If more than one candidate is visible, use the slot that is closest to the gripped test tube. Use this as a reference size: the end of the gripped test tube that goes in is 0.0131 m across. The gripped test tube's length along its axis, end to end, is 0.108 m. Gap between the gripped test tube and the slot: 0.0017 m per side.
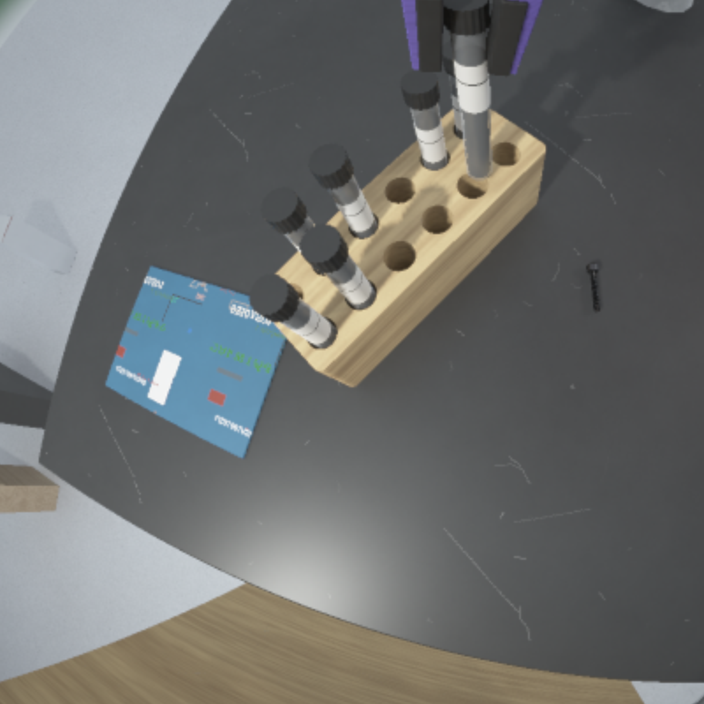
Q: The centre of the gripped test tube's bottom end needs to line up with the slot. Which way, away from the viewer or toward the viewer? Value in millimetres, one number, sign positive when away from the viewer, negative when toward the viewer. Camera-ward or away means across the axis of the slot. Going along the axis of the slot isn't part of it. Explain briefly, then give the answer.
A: Tip at (479, 170), slot at (472, 185)
Gap along the axis ≈ 3.3 mm
Pushed straight in, it lands at (479, 174)
Its miss has a component of 10.7 px away from the viewer
Scale that way ≈ 1.6 px/mm
Offset = 10.7 / 1.6 = 6.7 mm
=> -6.7
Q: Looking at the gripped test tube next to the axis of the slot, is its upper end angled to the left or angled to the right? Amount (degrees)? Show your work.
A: Tip at (479, 170)
50 mm back along its center line: (475, 106)
If it were straight, that would be at (475, 106)
The difference has a component of 0.1 px to the left
At about 2.35 px/mm, that's 0.1 / 2.35 = 0.0 mm
Its upper end leans asin(0.0 / 50) = 0° that way
=> 0°
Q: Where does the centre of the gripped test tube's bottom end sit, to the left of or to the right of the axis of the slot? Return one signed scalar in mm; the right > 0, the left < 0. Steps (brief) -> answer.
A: Tip at (479, 170), slot at (472, 185)
Gap along the axis ≈ 3.3 mm
Pushed straight in, it lands at (479, 174)
Its miss has a component of 7.3 px to the right
Scale that way ≈ 1.92 px/mm
Offset = 7.3 / 1.92 = 3.8 mm
=> 3.8
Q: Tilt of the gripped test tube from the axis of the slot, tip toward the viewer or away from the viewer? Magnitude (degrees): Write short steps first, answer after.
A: Tip at (479, 170)
50 mm back along its center line: (475, 106)
If it were straight, that would be at (475, 106)
The difference has a component of 0.0 px toward the viewer
At about 1.7 px/mm, that's 0.0 / 1.7 = 0.0 mm
Its upper end leans asin(0.0 / 50) = 0° that way
=> 0°
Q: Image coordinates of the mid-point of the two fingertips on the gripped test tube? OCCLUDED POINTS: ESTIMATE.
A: (464, 57)
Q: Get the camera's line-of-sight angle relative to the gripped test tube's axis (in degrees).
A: 34°
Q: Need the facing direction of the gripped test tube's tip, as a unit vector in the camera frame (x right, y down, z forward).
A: [0.23, 0.25, 0.94]
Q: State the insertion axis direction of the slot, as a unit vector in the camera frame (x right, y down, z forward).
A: [0.22, 0.25, 0.94]
